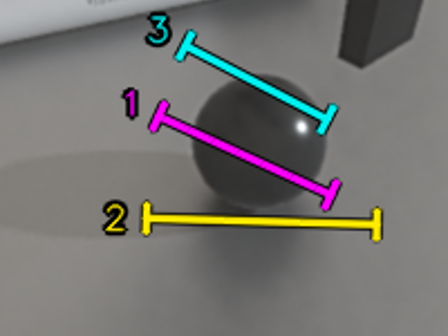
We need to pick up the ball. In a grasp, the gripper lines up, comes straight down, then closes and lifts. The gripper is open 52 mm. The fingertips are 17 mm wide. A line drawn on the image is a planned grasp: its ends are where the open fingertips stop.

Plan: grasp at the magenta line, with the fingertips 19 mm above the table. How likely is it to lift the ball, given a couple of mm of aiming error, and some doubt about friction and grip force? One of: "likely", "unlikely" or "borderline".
likely
